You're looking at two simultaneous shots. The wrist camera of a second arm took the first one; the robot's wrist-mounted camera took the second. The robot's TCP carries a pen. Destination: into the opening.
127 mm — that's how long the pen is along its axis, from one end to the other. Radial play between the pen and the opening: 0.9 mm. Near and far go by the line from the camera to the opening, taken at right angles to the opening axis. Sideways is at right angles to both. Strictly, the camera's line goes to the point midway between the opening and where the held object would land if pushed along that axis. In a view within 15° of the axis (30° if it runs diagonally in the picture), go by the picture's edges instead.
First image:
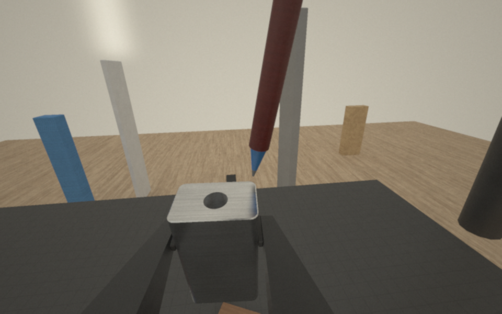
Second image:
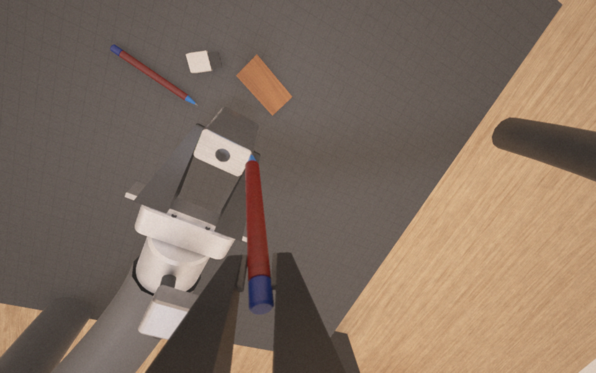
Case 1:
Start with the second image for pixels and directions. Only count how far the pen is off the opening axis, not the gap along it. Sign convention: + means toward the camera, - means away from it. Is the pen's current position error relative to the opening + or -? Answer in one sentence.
The error is +.
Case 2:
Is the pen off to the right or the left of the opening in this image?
The right
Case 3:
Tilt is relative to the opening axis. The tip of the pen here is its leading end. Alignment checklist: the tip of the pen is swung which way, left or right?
left
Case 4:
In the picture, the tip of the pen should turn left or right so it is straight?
right
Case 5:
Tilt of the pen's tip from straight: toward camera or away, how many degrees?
Toward, 2°
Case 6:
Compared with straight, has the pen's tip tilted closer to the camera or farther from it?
Closer to the camera.
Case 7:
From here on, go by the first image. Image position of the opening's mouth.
(215, 200)
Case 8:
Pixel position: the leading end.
(253, 176)
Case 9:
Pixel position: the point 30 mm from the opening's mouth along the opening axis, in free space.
(208, 146)
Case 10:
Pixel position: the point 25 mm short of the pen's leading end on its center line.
(261, 135)
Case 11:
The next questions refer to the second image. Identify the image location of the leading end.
(251, 153)
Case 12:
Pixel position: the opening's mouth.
(222, 155)
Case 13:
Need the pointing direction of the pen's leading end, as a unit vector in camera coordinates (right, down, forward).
[-0.18, -0.60, 0.78]
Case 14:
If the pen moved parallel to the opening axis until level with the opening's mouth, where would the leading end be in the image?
(251, 151)
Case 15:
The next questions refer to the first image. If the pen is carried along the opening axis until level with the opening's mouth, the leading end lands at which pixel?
(253, 181)
